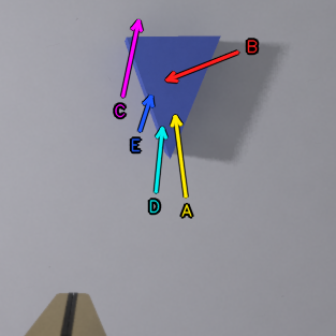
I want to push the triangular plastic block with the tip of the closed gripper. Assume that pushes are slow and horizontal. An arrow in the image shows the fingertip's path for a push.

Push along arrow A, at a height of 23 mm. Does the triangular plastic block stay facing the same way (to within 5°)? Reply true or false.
false
